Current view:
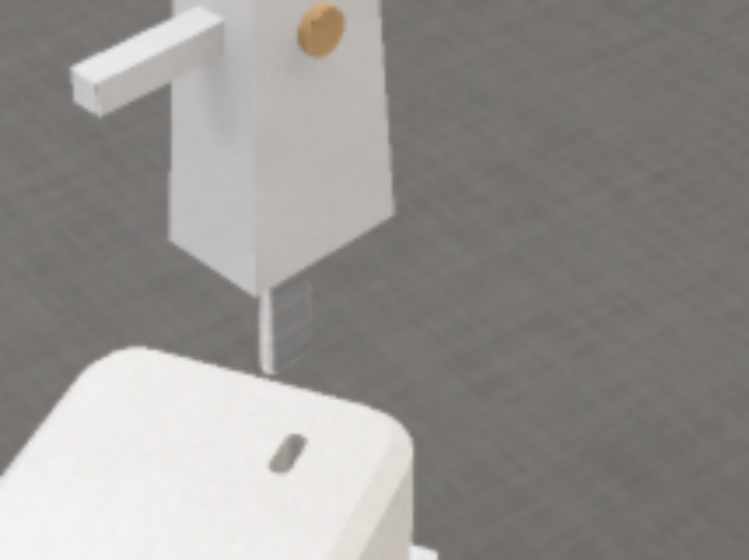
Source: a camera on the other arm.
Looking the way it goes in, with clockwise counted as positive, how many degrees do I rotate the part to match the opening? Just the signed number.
-24

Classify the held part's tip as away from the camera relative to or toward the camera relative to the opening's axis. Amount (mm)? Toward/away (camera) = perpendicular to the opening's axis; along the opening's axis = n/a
Toward, 2 mm

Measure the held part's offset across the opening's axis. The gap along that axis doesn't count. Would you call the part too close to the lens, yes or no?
Yes

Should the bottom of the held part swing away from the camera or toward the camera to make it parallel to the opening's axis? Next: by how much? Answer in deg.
Toward, 1°
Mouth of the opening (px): (287, 453)
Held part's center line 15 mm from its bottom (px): (281, 175)
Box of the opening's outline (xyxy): [268, 433, 307, 474]
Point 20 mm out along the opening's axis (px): (279, 224)
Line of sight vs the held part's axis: 49°
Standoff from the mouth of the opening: 10 mm
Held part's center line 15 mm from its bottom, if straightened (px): (279, 174)
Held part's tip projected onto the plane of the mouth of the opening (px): (289, 473)
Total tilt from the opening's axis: 1°
